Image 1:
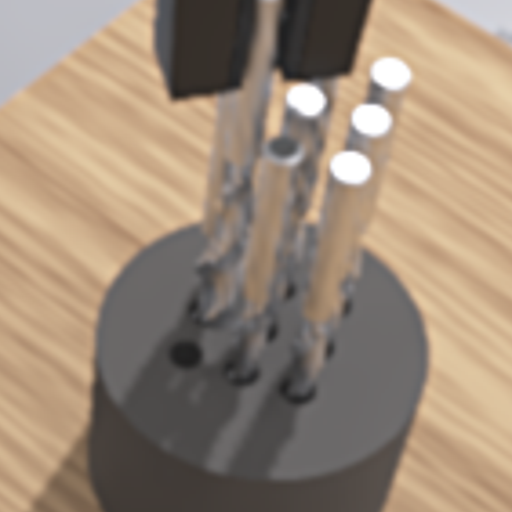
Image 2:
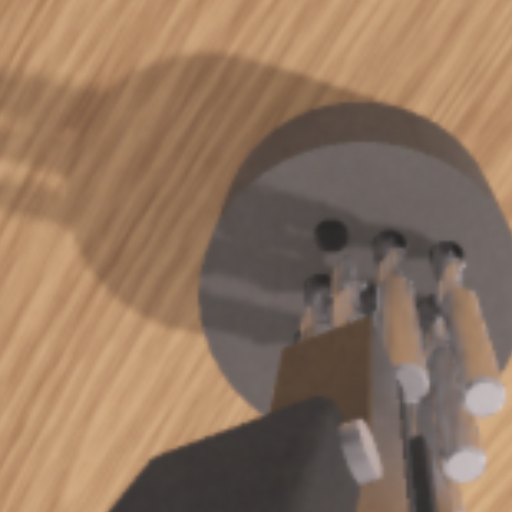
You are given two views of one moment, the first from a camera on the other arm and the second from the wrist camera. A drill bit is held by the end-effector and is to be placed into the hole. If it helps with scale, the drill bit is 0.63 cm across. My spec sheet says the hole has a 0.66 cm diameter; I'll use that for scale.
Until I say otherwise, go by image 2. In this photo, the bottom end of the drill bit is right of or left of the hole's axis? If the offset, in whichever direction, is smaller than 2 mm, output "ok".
right
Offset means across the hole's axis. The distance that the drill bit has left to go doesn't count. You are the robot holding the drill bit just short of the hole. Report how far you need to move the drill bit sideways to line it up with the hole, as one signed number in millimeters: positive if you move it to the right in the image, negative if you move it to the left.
-3.1 mm
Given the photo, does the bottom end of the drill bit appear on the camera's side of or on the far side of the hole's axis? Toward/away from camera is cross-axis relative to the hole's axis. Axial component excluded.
far side
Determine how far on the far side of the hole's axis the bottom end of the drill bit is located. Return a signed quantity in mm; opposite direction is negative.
4.7
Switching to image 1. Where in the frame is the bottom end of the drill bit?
(217,323)
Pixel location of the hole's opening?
(186,354)
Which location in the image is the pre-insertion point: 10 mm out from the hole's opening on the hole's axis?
(191,320)
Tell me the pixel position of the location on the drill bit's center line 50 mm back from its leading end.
(247,118)
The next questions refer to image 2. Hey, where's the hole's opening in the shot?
(331,236)
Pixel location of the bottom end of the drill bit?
(347,272)
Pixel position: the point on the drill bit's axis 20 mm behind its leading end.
(350,314)
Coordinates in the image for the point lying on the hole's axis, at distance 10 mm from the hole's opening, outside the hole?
(330,254)
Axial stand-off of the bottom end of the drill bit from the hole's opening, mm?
6.5 mm
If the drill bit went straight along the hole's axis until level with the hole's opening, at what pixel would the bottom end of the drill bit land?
(347,260)
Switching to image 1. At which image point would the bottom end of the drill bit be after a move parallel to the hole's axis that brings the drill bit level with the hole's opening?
(213,346)
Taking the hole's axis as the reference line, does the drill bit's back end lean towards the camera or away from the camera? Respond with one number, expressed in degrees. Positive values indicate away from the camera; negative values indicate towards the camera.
1
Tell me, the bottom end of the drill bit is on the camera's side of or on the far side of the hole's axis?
far side
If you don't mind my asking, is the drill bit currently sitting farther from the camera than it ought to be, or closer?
farther
